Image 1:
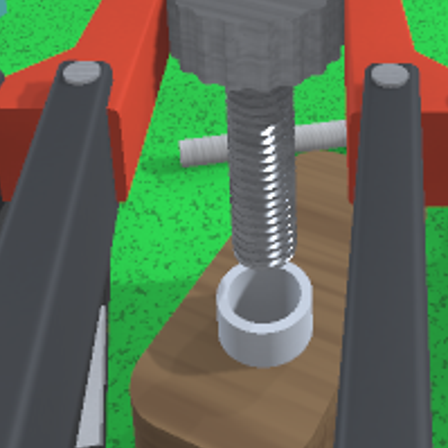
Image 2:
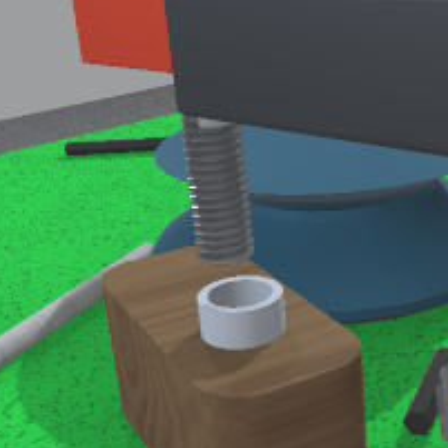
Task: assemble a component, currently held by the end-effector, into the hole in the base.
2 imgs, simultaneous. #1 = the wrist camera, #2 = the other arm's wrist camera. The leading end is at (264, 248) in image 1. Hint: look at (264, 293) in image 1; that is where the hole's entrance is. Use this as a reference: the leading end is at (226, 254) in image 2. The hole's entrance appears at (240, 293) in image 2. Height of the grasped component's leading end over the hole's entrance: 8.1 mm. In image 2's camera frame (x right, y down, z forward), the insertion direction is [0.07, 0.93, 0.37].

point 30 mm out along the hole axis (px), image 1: (260, 161)
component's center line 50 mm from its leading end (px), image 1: (257, 9)
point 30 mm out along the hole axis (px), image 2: (225, 153)
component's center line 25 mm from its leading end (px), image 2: (212, 136)
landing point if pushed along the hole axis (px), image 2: (230, 290)
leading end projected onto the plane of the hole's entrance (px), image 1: (265, 281)

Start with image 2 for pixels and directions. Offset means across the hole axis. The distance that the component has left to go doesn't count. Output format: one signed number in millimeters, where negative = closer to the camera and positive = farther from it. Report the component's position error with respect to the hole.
2.0

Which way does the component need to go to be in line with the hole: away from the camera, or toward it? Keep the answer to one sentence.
It needs to go toward the camera.

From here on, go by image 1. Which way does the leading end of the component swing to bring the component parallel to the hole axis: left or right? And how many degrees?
0 degrees
